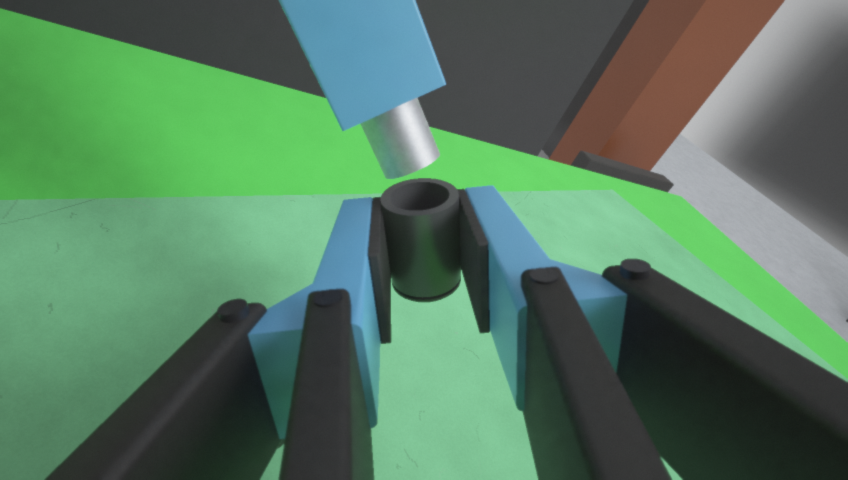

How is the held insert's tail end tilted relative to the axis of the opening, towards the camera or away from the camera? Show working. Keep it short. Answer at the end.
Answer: If it were straight, the held insert would be seen about 66° from end-on
It's seen about 77° from end-on
Its tail end leans 77 - 66 = 11° away from the camera, so its leading end points towards the camera
Answer: Away
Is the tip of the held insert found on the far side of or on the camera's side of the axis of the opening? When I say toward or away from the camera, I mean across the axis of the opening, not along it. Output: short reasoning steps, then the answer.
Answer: Leading end at (412, 165), opening at (419, 195)
Gap along the axis ≈ 7.5 mm
Pushed straight in, it lands at (414, 192)
Its miss has a component of 3.8 px away from the camera
Scale that way ≈ 1.84 px/mm
Offset = 3.8 / 1.84 = 2.1 mm
Answer: Far side
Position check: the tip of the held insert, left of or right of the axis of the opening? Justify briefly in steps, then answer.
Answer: Leading end at (412, 165), opening at (419, 195)
Gap along the axis ≈ 7.5 mm
Pushed straight in, it lands at (414, 192)
Its miss has a component of 4.4 px left
Scale that way ≈ 3.91 px/mm
Offset = 4.4 / 3.91 = 1.1 mm
Answer: Left
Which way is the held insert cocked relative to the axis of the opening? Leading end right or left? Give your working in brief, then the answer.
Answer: Leading end at (412, 165)
10 mm back along its center line: (396, 127)
If it were straight, that would be at (409, 126)
The difference has a component of 13.2 px left
At about 4.19 px/mm, that's 13.2 / 4.19 = 3.2 mm
Its tail end leans asin(3.2 / 10) = 19° that way, so its leading end points right
Answer: Right
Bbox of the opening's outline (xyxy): [389, 181, 449, 210]
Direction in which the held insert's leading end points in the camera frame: [0.39, 0.85, 0.37]
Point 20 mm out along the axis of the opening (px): (413, 118)
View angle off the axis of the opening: 62°
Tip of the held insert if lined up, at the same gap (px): (417, 168)
